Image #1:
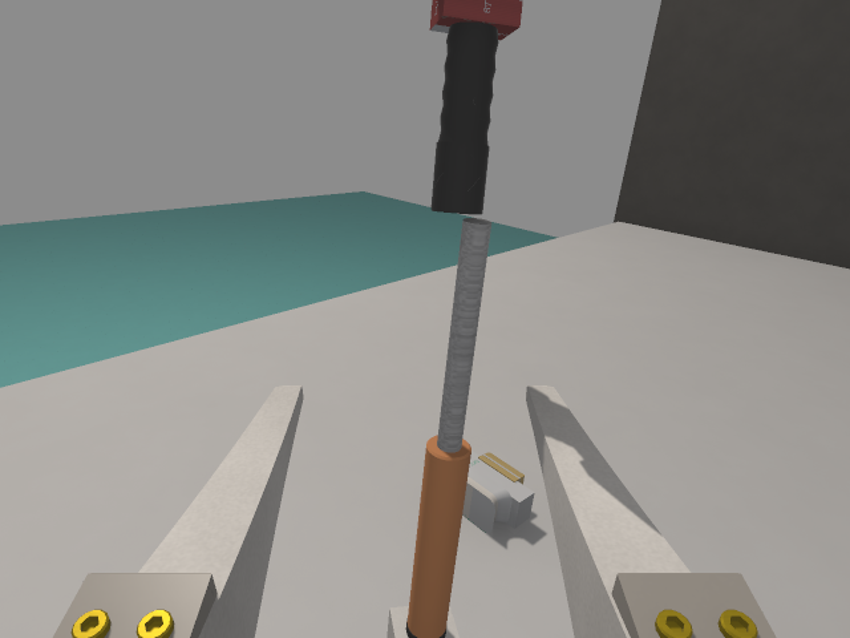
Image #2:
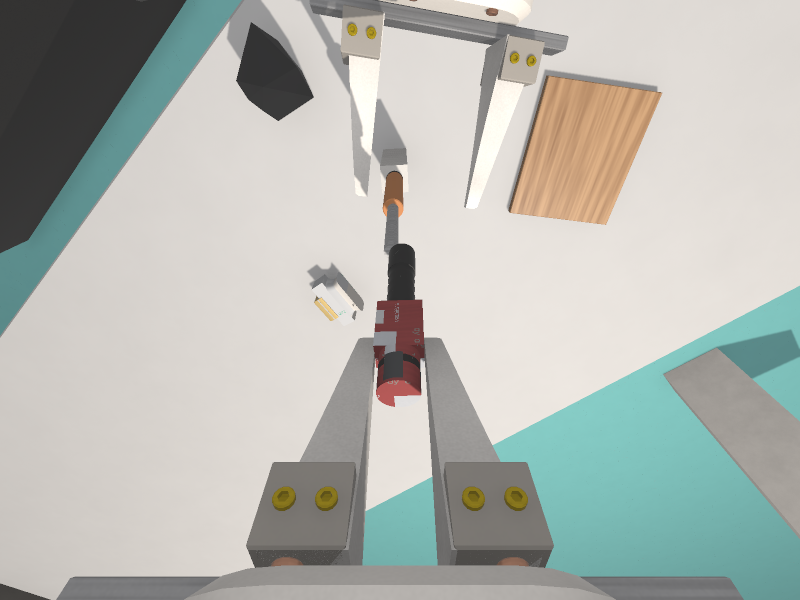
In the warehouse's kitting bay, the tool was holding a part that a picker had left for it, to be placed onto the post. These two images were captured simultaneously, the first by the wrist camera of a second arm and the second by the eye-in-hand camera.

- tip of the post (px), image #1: (477, 221)
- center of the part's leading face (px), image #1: (456, 212)
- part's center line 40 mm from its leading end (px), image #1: (473, 29)
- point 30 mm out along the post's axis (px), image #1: (494, 85)
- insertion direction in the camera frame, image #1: [-0.08, 0.92, 0.38]
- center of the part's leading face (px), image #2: (402, 254)
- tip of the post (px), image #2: (390, 252)
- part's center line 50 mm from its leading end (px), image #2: (400, 329)
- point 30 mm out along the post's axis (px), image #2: (389, 282)
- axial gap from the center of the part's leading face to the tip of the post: 0.2 cm
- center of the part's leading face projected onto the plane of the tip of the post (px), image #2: (402, 252)
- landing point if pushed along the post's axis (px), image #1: (455, 219)

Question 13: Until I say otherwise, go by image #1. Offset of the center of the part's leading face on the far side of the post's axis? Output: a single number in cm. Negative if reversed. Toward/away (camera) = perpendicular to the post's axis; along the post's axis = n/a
-0.1

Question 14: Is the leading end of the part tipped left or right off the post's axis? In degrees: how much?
right, 1°

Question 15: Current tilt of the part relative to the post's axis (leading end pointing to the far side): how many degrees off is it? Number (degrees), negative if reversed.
-9

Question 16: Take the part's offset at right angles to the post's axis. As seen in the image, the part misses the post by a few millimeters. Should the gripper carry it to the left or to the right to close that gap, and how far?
To the right, 5 mm

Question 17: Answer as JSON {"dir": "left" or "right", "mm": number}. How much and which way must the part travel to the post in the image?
{"dir": "right", "mm": 5}
